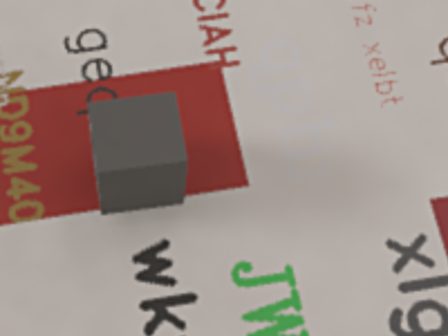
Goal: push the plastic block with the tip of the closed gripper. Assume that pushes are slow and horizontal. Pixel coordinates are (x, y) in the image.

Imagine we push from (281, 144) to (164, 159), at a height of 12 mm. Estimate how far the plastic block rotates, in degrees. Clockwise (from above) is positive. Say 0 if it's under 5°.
0

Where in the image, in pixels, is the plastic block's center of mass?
(137, 155)

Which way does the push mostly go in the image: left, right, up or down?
left
